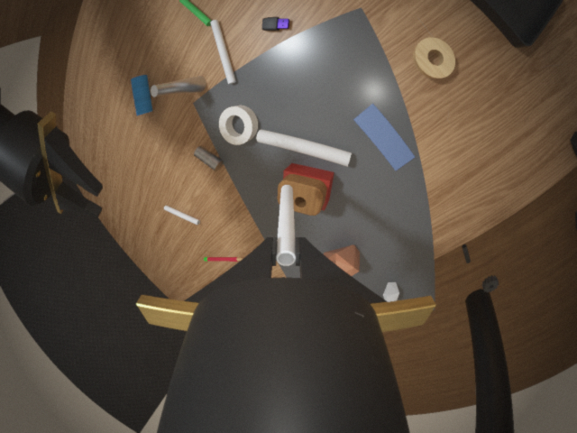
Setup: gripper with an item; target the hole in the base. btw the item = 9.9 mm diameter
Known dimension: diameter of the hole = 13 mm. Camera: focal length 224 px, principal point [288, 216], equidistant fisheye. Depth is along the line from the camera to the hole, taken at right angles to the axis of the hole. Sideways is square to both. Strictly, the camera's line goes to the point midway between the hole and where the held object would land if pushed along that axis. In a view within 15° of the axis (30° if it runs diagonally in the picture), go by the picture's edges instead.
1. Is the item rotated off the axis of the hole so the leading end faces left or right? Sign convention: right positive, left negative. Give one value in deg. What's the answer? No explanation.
-15
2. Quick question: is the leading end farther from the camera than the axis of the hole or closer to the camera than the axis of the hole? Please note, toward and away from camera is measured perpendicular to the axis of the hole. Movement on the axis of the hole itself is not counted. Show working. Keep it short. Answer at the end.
Leading end at [287, 190], hole at [300, 202]
Gap along the axis ≈ 40.2 mm
Pushed straight in, it lands at [301, 173]
Its miss has a component of 24.4 px closer to the camera
Scale that way ≈ 0.82 px/mm
Offset = 24.4 / 0.82 = 29.8 mm
So: Closer
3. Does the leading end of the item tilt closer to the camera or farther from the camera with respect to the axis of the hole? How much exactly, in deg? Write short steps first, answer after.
Leading end at [287, 190]
50 mm back along its center line: [286, 218]
If it were straight, that would be at [260, 221]
The difference has a component of 14.3 px closer to the camera
At about 1.11 px/mm, that's 14.3 / 1.11 = 12.9 mm
Its tail end leans asin(12.9 / 50) = 15° that way, so its leading end points farther from the camera
So: Farther, 15°
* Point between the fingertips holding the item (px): [286, 243]
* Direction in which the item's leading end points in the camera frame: [0.00, -0.48, 0.88]
